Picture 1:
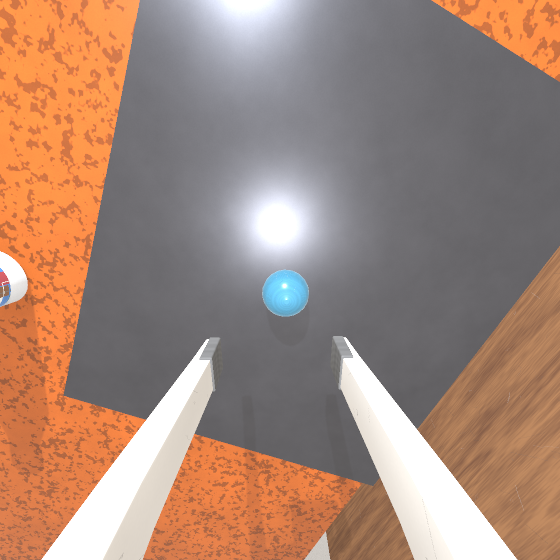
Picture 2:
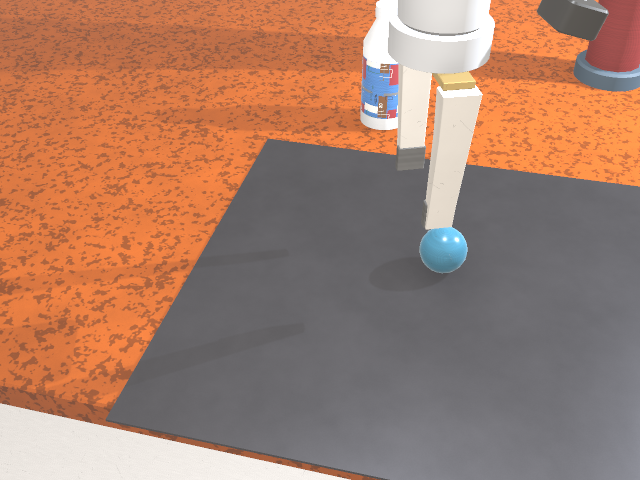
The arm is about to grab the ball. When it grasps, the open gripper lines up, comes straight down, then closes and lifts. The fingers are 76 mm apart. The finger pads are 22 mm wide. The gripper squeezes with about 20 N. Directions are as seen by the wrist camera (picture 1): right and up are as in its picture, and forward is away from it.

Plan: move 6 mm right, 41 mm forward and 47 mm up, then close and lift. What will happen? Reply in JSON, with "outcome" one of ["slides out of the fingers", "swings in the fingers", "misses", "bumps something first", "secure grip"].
{"outcome": "secure grip"}
